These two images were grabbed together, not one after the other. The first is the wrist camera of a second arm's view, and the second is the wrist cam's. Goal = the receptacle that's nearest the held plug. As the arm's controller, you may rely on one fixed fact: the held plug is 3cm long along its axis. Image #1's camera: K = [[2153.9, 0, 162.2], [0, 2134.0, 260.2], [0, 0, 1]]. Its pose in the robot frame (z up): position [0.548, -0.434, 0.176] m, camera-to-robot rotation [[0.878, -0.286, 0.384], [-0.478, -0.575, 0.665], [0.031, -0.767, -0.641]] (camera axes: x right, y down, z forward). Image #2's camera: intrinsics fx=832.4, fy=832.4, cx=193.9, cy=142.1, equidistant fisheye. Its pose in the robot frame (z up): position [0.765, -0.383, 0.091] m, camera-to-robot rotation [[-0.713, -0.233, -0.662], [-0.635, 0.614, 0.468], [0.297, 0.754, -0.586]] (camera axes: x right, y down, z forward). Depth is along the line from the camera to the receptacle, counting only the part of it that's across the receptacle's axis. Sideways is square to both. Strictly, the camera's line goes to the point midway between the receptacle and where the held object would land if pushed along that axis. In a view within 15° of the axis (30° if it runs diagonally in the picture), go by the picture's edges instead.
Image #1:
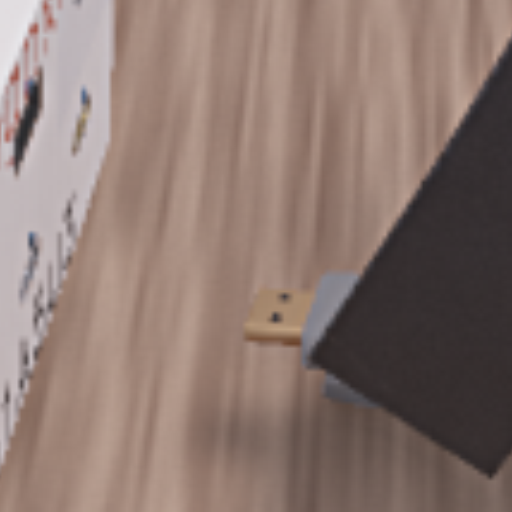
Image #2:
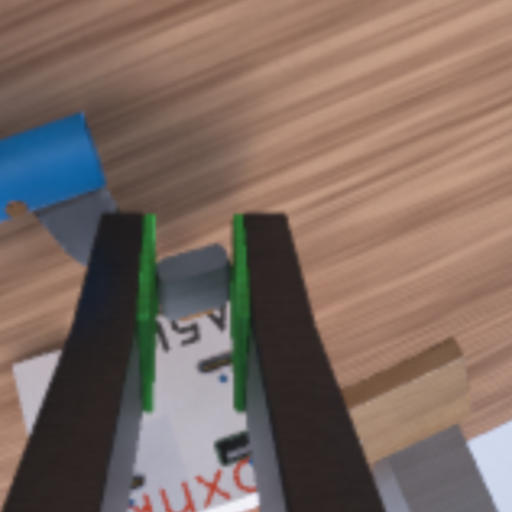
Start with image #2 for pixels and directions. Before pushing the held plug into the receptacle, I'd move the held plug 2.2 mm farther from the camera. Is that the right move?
Not yet. That move goes the wrong way. Swing the held plug's back end 5° left and 9° farther from the camera, pivoting on its tip. Move the held plug 2.2 mm closer to the camera. Then push it straight in.

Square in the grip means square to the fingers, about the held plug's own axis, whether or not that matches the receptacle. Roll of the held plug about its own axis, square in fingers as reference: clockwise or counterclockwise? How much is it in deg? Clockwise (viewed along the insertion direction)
counterclockwise, 16°

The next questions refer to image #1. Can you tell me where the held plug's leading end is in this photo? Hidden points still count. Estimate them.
(252, 314)

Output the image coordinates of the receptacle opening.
(29, 270)

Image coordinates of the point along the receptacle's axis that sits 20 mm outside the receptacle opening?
(207, 294)

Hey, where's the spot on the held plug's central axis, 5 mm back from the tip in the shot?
(296, 317)

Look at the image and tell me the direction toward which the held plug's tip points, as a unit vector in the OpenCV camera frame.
[-0.96, -0.07, 0.28]

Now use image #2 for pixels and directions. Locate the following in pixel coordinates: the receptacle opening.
(217, 362)

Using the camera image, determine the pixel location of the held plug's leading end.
(196, 312)

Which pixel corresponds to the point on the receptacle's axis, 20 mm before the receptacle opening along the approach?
(204, 330)

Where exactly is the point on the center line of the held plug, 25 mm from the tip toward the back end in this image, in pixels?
(193, 272)

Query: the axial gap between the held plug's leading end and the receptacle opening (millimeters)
25.1 mm

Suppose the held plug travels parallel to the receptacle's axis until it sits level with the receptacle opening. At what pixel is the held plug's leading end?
(213, 354)

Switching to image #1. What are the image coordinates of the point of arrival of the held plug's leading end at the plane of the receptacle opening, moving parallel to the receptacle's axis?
(30, 283)
